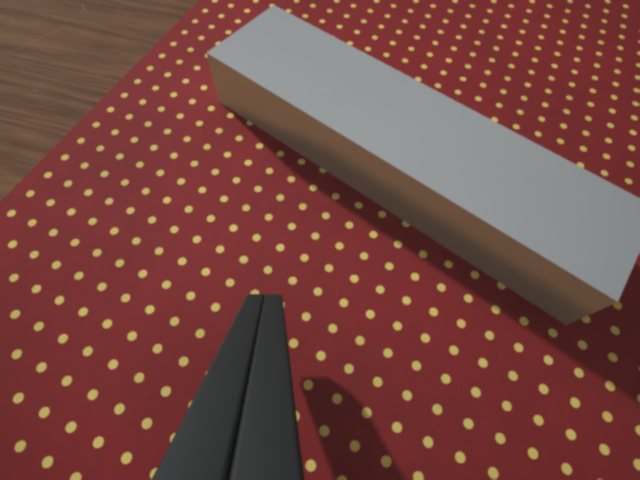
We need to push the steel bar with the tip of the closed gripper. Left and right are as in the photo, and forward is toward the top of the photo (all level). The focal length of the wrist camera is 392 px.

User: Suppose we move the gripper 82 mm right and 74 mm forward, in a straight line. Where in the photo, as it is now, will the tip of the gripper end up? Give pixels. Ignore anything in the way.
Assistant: (486, 123)

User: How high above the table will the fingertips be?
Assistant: 13 mm

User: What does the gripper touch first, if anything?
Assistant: The steel bar

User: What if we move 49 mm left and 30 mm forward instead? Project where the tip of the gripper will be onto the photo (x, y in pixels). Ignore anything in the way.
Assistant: (123, 214)

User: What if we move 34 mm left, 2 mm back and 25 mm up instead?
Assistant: (114, 275)

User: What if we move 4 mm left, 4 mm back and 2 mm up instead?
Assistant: (249, 311)

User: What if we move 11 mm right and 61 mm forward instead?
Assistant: (306, 144)
